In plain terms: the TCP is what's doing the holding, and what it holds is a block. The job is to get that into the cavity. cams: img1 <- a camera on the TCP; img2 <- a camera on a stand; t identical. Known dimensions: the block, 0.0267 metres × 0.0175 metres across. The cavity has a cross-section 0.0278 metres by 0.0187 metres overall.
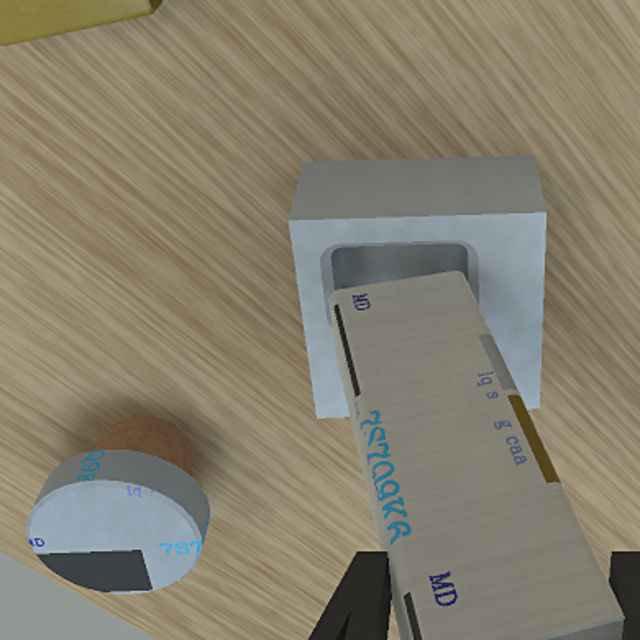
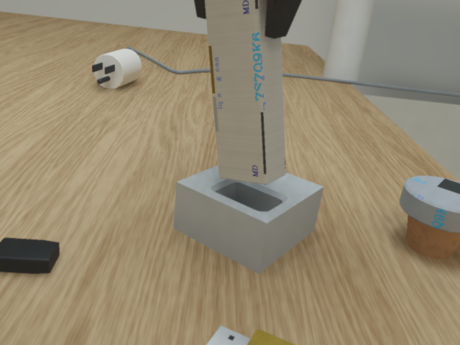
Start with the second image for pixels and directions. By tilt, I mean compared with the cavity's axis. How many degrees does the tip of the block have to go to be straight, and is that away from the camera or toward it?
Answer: 7°, away from the camera
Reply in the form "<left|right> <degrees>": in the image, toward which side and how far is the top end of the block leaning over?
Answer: left 11
